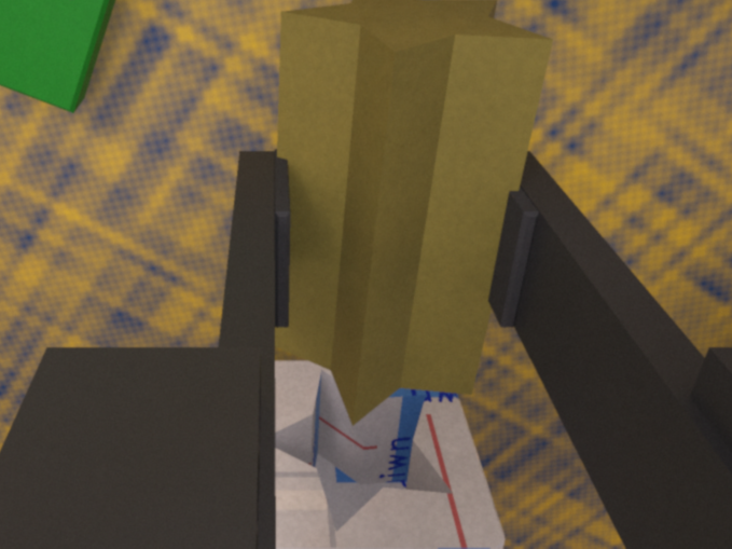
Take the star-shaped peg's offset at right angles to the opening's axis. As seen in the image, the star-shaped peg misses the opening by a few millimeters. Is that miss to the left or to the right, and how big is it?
To the right, 0.9 mm
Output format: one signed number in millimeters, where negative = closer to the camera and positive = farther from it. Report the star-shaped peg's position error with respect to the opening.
1.2
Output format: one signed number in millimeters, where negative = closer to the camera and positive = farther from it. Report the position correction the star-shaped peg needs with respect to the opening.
-1.2
